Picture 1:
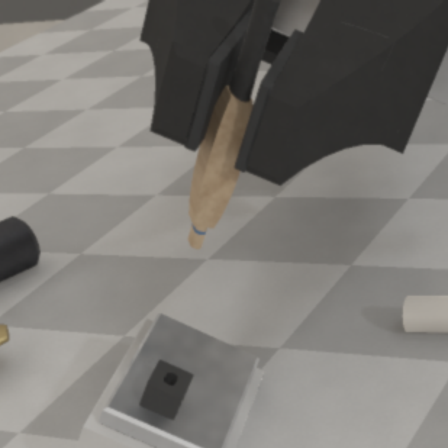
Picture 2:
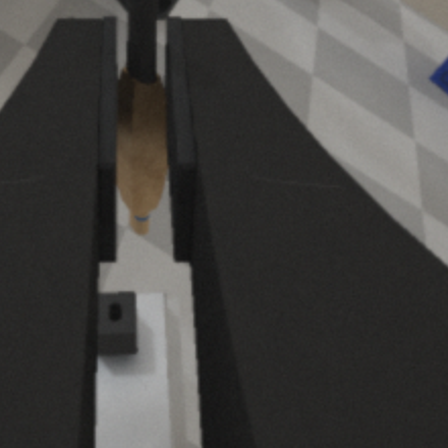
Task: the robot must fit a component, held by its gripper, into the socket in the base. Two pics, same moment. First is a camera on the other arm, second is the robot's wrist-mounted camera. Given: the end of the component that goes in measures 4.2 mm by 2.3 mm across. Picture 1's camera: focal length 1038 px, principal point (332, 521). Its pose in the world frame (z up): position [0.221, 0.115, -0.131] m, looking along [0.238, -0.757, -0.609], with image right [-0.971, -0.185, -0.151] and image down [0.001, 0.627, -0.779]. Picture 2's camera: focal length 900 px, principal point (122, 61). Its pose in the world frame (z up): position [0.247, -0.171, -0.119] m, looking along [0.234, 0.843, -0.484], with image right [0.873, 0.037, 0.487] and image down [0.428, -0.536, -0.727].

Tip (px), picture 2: (139, 227)
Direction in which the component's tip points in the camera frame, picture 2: [0.00, 0.83, 0.55]

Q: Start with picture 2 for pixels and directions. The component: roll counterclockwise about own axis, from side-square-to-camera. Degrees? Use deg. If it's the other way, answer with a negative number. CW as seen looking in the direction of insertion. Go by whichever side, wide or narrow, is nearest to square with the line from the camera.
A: 28
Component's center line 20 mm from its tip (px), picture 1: (223, 147)

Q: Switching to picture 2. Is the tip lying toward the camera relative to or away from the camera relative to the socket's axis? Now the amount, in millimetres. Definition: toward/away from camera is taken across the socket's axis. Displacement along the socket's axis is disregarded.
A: Toward, 6.4 mm

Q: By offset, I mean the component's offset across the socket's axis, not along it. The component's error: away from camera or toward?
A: Toward the camera.

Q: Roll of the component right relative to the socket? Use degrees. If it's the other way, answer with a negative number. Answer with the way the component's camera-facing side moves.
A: 27

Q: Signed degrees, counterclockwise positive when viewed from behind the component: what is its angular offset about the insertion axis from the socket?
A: +27
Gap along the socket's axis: 26.9 mm
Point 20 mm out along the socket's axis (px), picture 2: (107, 232)
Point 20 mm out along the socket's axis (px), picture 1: (202, 299)
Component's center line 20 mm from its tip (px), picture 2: (140, 128)
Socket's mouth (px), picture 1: (170, 378)

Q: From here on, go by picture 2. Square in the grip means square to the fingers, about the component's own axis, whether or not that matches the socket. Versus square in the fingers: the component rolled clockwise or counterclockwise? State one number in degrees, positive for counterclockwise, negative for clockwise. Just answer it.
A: 27
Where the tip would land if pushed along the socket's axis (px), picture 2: (145, 338)
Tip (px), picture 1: (194, 243)
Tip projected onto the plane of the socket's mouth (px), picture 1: (153, 352)
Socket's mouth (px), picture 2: (114, 312)

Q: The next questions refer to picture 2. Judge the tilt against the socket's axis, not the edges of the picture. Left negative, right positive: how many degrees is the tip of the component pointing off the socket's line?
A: -3°

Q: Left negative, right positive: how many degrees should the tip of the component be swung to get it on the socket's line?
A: 3°

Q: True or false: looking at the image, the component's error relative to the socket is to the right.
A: True

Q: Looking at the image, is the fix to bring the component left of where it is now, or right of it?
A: The fix is to bring it left.

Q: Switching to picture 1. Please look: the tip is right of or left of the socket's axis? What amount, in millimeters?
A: Left, 5.1 mm

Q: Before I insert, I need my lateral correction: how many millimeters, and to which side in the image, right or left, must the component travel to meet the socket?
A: 5.1 mm, right

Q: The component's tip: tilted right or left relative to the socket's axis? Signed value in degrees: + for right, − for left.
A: 3

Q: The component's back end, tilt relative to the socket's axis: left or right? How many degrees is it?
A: Left, 3°
